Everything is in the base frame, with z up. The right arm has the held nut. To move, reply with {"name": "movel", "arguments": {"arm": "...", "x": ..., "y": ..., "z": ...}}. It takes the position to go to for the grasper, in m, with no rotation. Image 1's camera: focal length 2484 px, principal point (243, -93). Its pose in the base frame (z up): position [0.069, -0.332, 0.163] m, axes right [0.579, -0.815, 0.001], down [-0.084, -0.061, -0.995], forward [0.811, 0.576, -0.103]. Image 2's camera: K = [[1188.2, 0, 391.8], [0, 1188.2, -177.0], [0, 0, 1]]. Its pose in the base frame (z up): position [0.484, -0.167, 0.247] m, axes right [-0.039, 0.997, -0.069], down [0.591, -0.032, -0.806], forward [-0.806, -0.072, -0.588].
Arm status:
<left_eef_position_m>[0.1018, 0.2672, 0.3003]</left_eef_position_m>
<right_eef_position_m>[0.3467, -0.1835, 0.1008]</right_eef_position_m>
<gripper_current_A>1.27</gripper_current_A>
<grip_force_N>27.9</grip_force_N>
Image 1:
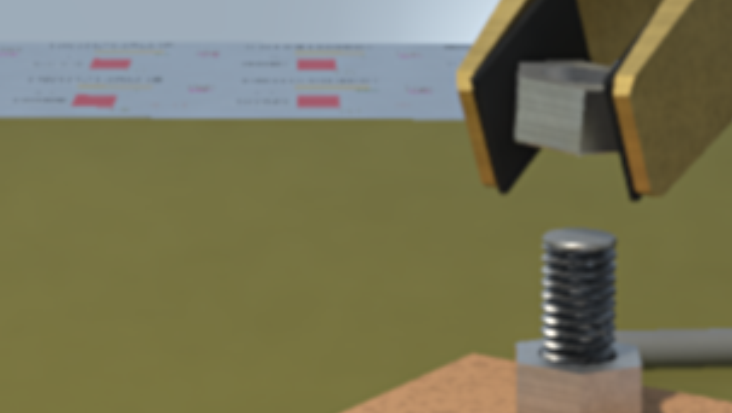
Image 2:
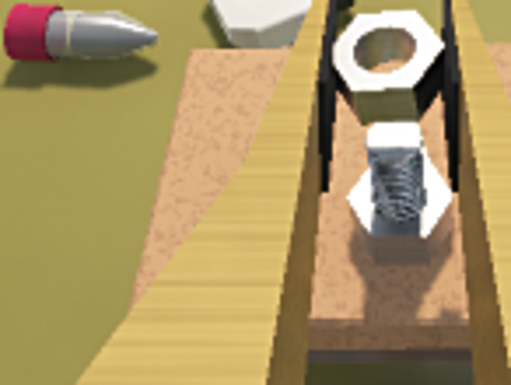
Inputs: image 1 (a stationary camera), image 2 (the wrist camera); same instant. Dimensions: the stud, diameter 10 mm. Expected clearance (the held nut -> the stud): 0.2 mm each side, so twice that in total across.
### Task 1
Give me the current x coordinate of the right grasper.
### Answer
0.3467 m
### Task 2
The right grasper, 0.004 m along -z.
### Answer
{"name": "movel", "arguments": {"arm": "right", "x": 0.3467, "y": -0.1835, "z": 0.0968}}
